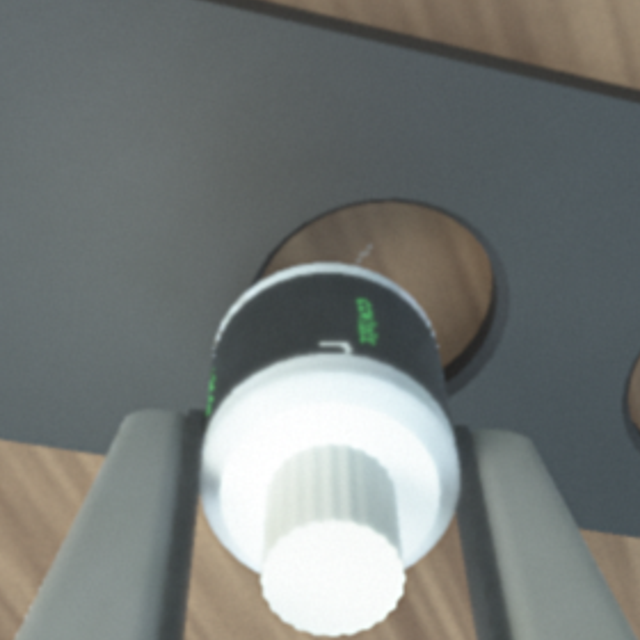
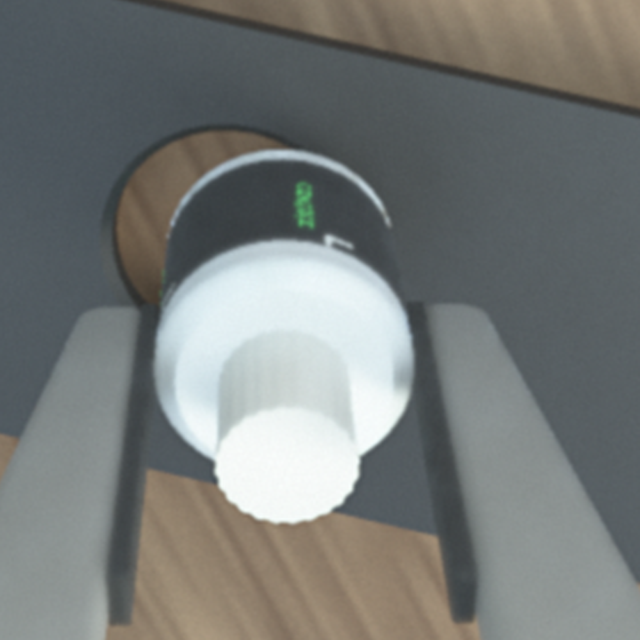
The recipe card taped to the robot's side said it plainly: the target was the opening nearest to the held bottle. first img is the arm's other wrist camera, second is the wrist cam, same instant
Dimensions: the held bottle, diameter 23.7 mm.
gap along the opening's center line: 4.0 mm
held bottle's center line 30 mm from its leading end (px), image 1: [330, 520]
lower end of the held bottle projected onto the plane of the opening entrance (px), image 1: [321, 336]
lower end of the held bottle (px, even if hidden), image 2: [279, 244]
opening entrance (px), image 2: [229, 250]
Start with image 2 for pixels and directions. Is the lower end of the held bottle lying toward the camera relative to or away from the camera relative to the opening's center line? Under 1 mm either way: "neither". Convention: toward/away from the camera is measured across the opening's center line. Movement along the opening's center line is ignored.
toward
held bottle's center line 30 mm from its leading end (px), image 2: [285, 407]
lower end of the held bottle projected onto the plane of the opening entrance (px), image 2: [283, 230]
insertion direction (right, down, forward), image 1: [-0.10, -0.59, 0.80]
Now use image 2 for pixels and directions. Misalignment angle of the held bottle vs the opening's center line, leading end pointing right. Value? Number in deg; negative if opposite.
-8
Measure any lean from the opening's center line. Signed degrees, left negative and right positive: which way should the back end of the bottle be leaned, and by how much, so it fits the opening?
-8°
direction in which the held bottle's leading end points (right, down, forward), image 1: [0.00, -0.49, 0.87]
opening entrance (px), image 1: [377, 316]
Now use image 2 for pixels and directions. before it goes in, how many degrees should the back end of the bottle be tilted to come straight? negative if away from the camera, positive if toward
+5°
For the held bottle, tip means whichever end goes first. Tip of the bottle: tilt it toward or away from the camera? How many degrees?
Away, 5°
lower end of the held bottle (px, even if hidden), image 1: [325, 357]
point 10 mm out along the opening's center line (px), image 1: [392, 370]
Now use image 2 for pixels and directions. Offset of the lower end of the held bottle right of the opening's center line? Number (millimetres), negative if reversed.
+5.0
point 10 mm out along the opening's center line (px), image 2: [216, 286]
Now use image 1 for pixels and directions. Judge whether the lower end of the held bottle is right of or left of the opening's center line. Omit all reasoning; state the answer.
left
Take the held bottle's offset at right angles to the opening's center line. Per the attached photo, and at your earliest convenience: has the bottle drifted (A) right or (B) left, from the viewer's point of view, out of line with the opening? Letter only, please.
B
